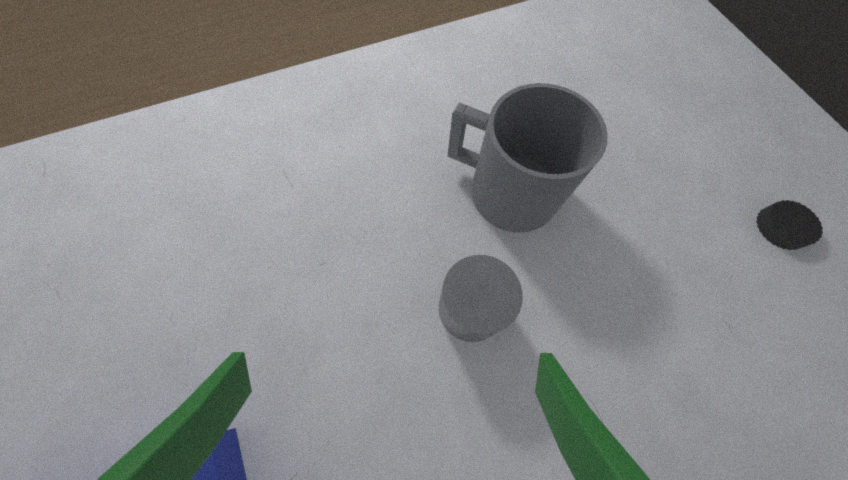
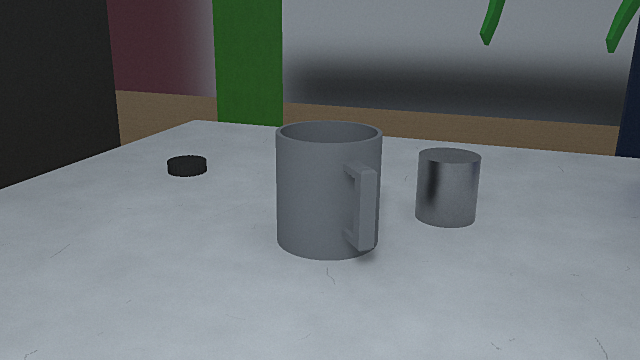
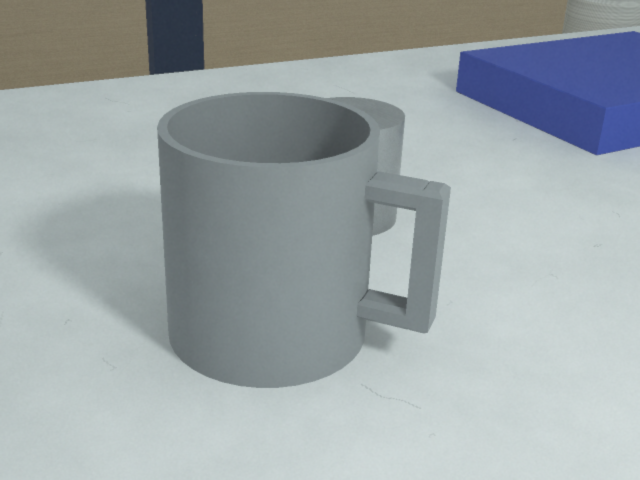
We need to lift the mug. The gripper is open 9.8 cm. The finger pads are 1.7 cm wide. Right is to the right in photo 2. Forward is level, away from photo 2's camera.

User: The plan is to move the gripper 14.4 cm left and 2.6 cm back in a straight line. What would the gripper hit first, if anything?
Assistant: Nothing
